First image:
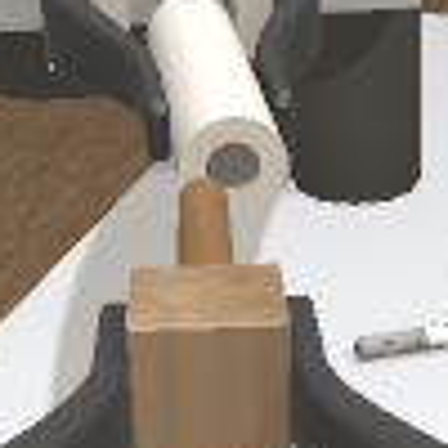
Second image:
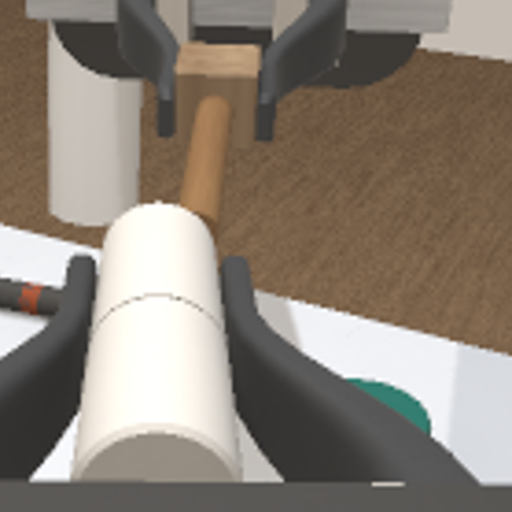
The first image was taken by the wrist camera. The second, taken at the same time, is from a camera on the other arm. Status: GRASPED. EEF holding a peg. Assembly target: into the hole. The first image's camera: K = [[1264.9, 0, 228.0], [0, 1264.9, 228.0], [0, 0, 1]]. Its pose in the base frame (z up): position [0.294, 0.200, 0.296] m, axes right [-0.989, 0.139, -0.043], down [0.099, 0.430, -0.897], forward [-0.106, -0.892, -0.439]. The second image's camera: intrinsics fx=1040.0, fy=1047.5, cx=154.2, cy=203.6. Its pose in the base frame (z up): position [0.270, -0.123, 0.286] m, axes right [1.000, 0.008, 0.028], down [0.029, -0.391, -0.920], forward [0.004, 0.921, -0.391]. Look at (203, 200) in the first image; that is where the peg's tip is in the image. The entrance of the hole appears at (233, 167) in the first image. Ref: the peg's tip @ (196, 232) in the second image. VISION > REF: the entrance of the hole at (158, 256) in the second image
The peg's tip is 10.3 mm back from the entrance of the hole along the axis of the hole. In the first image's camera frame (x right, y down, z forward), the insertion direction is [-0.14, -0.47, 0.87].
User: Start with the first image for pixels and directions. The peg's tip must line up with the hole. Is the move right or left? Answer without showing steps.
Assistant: right
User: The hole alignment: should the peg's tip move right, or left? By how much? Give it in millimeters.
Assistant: right, 5.9 mm
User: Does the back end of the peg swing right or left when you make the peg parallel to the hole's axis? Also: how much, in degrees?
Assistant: right, 4°
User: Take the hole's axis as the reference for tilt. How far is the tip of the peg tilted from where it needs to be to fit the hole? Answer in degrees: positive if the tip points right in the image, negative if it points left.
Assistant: +4°
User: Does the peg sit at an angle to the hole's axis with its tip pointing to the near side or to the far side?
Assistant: far side
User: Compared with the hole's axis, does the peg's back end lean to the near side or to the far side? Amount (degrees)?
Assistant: near side, 10°
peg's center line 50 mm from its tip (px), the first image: (208, 341)
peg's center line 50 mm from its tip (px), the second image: (216, 106)
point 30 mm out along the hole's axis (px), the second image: (158, 190)
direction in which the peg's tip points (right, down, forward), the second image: [-0.11, 0.48, -0.87]
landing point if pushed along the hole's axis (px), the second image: (198, 257)
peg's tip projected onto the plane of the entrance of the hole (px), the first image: (195, 170)
